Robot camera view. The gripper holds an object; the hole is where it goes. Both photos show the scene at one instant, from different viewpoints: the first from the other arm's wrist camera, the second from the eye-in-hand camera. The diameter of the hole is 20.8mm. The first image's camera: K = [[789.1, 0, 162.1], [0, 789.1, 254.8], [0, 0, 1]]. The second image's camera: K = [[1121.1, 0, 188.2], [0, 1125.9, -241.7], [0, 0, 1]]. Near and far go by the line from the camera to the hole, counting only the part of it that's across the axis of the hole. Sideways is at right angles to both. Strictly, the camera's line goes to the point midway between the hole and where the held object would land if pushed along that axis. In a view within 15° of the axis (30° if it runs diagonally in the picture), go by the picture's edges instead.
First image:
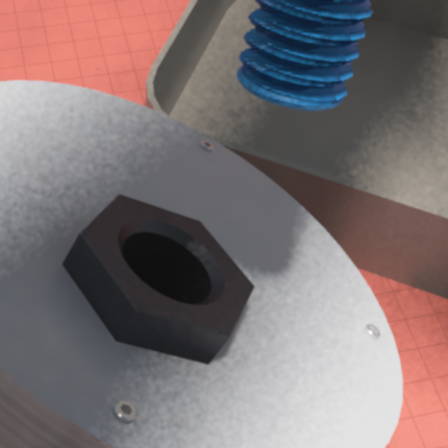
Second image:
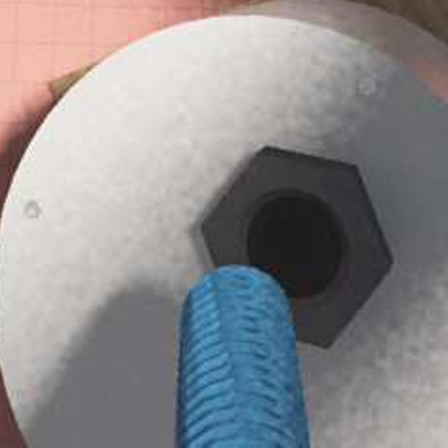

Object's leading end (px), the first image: [288, 88]
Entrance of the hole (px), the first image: [172, 260]
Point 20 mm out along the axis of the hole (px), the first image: [221, 187]
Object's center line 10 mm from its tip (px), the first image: [304, 33]
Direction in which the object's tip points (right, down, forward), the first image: [-0.17, 0.82, 0.55]
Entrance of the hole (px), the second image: [291, 249]
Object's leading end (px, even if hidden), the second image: [236, 318]
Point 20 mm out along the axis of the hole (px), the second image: [269, 276]
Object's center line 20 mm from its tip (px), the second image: [238, 381]
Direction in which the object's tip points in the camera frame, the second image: [0.02, 0.00, 1.00]
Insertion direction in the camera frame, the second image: [0.30, 0.15, 0.94]
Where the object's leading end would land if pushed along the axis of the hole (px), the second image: [287, 252]
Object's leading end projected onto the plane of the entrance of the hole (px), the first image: [174, 258]
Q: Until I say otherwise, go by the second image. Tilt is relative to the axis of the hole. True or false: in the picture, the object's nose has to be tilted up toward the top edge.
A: False
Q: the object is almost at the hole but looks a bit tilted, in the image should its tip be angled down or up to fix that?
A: its tip should be angled down.
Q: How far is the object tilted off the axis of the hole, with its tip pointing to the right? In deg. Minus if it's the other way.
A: -16
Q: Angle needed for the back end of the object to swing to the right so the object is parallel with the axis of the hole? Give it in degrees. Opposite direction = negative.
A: -16
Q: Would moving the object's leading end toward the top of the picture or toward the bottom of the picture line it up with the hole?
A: Up
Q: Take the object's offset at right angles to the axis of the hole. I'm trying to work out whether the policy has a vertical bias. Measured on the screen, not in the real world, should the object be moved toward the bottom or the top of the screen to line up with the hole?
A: Top
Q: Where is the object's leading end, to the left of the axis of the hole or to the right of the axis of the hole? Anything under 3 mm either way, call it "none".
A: none
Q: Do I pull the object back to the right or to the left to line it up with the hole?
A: right
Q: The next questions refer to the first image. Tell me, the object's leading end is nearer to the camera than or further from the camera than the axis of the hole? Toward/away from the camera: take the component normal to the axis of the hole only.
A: Further
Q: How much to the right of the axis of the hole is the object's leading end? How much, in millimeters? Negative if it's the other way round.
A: 0.2
